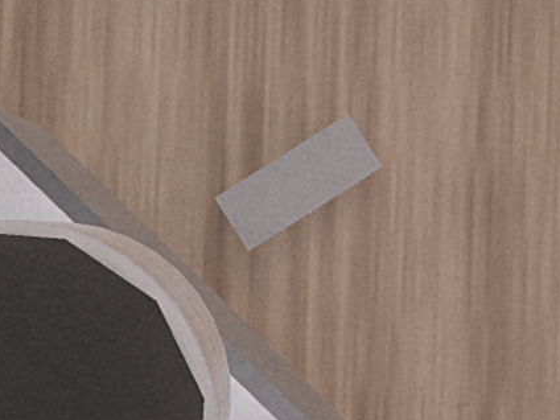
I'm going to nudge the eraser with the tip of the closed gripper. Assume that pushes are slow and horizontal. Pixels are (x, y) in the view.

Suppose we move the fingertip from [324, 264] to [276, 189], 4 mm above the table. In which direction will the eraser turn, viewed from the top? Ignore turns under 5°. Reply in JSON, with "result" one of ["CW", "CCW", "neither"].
{"result": "CW"}
